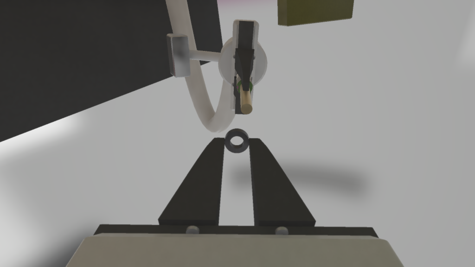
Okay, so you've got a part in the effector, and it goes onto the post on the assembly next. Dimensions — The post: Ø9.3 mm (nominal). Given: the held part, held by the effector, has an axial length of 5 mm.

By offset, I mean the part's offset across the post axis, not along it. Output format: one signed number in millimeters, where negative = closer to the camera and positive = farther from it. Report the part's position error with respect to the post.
14.3
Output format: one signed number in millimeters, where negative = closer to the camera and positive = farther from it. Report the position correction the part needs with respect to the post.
-14.3
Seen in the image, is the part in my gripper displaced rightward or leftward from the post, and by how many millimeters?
Leftward, 8.4 mm
